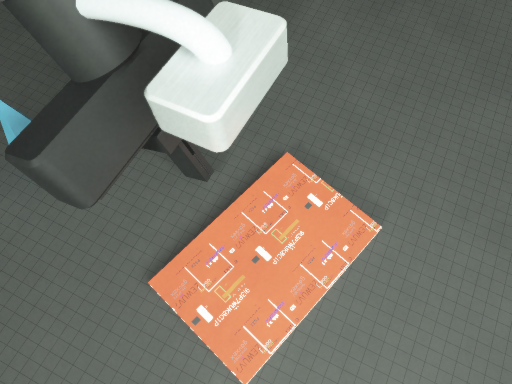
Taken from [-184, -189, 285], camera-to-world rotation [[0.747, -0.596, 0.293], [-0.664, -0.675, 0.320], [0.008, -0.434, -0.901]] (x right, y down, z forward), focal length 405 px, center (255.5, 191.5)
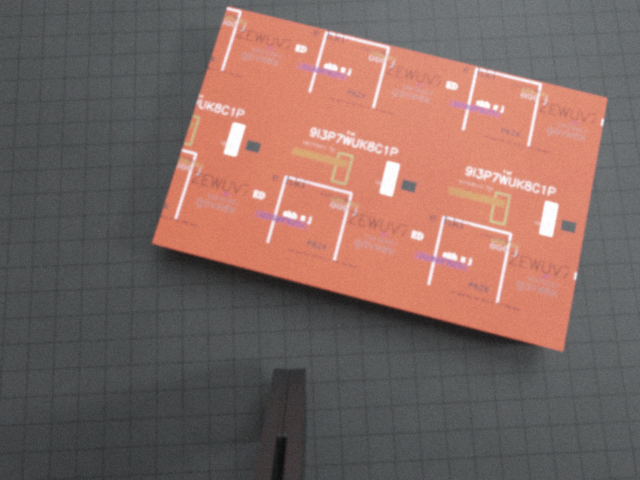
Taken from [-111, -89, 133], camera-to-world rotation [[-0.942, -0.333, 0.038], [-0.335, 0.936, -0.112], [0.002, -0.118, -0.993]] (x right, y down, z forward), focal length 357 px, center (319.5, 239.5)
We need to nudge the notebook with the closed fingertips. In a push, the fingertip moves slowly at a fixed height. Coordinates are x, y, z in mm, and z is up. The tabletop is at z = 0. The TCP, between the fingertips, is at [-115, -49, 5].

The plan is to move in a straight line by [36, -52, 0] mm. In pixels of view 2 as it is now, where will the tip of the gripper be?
[247, 221]

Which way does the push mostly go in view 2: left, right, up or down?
up

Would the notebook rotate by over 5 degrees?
Yes.

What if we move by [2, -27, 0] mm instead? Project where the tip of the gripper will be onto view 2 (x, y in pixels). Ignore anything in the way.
[312, 318]
